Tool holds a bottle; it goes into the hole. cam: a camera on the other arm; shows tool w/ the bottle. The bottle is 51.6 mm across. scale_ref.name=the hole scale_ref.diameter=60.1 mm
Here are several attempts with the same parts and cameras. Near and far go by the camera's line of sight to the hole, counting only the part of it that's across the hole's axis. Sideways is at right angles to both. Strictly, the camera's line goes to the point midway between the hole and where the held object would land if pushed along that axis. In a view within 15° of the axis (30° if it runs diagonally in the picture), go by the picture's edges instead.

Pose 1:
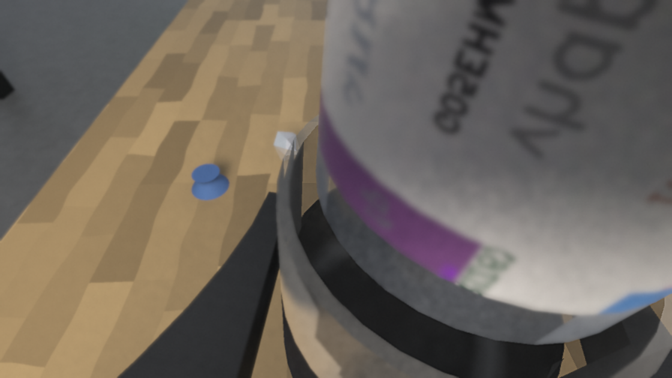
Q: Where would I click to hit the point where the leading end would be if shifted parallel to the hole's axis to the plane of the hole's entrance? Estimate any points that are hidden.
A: (465, 191)

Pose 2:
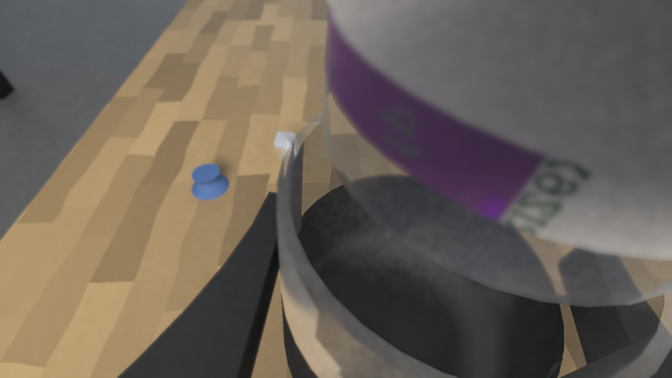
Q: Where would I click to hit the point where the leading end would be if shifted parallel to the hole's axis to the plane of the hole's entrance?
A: (466, 190)

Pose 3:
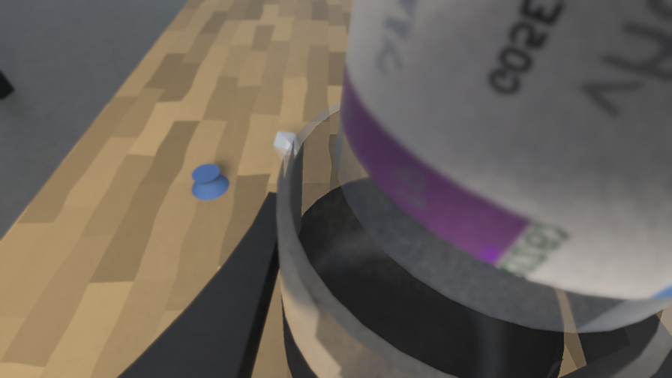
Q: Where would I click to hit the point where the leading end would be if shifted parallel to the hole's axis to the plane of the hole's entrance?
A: (480, 191)

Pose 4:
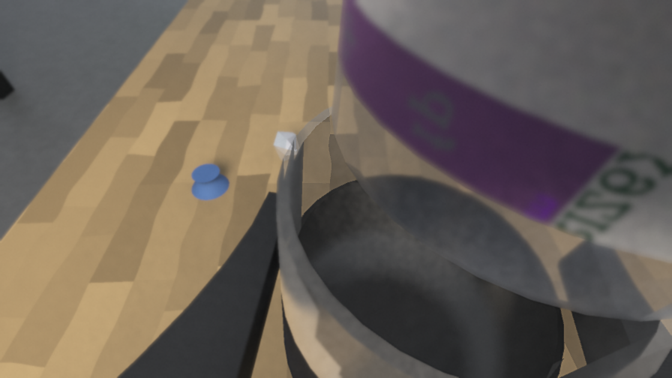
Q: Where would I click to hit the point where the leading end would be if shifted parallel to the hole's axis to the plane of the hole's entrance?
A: (477, 201)
